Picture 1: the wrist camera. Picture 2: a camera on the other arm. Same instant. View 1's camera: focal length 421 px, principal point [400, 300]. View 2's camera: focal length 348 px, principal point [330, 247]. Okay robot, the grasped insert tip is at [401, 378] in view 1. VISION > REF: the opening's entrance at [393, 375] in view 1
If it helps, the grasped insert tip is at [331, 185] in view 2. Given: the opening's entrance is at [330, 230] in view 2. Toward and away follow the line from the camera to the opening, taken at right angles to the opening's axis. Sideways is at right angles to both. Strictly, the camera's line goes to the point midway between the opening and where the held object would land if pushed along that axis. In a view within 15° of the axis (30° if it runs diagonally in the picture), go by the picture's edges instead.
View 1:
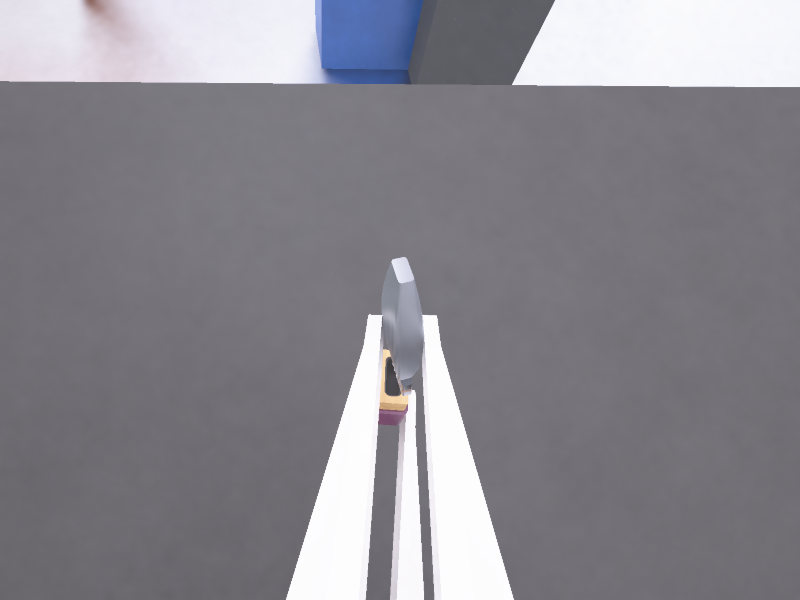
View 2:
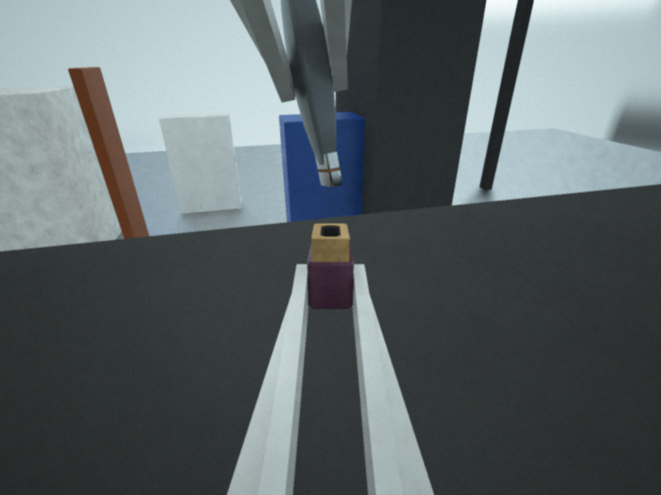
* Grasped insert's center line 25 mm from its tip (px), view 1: [402, 345]
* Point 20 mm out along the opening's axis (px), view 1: [403, 354]
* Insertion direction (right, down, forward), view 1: [-0.19, 0.53, 0.82]
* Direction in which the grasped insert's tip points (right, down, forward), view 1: [0.00, 0.55, 0.84]
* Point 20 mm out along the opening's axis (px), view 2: [330, 171]
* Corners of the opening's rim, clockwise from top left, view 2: [323, 225], [337, 225], [338, 236], [322, 236]
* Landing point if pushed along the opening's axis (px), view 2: [331, 236]
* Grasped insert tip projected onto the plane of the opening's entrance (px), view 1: [393, 394]
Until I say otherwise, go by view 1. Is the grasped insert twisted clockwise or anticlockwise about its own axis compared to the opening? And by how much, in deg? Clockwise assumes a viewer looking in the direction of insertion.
16 degrees anticlockwise
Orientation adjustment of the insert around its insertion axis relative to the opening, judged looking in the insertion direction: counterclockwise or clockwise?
clockwise
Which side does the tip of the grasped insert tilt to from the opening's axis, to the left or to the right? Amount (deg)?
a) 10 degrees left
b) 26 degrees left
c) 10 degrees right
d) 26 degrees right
c
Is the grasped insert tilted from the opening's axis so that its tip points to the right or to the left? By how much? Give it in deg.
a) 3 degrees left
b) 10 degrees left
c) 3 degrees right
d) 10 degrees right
d
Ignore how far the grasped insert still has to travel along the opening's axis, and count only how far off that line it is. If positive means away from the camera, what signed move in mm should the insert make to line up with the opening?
+7 mm
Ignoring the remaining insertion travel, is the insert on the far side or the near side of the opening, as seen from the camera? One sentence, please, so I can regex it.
It is on the near side.
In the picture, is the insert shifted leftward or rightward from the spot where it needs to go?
It's shifted rightward.
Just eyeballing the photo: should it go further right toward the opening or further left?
It should go further left.
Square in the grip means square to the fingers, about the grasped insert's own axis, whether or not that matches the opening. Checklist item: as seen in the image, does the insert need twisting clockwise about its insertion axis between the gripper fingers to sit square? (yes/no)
Yes
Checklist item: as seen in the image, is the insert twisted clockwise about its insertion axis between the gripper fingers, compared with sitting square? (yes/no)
No
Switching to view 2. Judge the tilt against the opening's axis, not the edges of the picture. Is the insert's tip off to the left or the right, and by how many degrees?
The right, 11°
